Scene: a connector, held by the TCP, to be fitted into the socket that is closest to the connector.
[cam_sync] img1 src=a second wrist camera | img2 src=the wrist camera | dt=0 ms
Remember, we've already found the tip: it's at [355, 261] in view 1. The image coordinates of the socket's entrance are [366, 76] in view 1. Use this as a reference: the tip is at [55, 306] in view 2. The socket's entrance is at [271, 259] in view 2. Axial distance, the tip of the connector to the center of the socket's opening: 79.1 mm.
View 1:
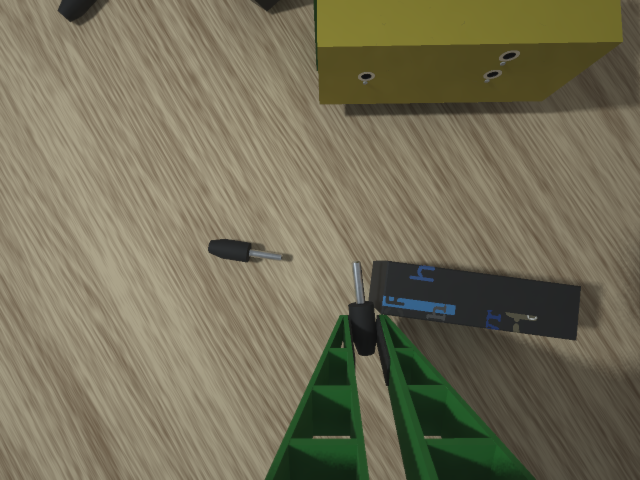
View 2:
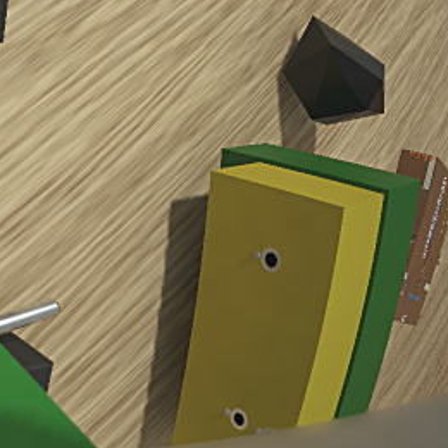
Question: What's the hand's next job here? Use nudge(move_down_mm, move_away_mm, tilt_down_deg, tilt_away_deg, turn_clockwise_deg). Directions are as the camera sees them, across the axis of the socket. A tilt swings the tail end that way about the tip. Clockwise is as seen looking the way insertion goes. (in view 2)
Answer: nudge(4.7, 3.1, -3, -7, 0)
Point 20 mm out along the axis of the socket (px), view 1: [367, 122]
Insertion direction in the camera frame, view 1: [-0.01, -1.00, 0.06]
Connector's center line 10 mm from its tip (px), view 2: [13, 320]
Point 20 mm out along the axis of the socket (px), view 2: [229, 274]
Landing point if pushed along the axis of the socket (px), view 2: [274, 241]
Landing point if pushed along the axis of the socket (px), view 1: [353, 76]
